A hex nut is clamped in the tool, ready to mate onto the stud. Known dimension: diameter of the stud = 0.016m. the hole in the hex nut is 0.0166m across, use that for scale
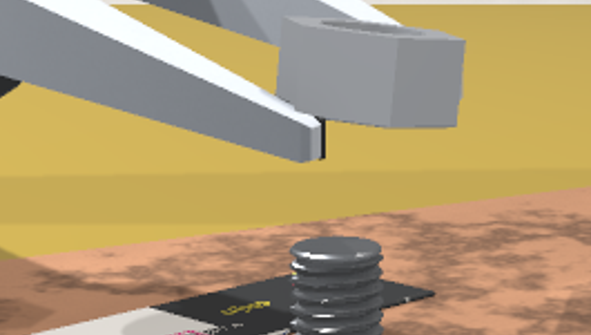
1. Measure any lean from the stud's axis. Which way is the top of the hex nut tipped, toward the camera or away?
away
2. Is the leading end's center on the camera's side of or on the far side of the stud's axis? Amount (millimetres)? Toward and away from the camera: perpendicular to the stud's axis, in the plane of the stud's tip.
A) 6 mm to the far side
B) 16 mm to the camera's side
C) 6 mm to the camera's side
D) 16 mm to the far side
B
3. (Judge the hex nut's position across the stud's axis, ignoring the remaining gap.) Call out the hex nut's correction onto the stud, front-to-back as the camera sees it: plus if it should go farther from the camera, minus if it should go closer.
+16 mm
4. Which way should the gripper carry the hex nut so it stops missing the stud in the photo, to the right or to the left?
It should carry it to the left.
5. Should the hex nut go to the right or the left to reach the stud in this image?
The left
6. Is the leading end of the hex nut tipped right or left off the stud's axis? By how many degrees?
Left, 6°
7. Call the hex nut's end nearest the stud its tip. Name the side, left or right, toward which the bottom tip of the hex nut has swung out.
left
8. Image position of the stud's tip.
(336, 245)
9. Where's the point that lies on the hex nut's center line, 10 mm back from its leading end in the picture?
(371, 51)
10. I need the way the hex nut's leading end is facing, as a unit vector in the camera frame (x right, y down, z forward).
[-0.11, 0.97, 0.22]
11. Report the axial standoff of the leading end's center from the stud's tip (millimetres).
25 mm
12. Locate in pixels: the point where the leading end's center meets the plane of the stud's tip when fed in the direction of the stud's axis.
(367, 268)
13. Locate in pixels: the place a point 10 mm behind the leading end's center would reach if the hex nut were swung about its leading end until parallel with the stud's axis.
(363, 51)
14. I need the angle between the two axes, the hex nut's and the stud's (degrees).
7°
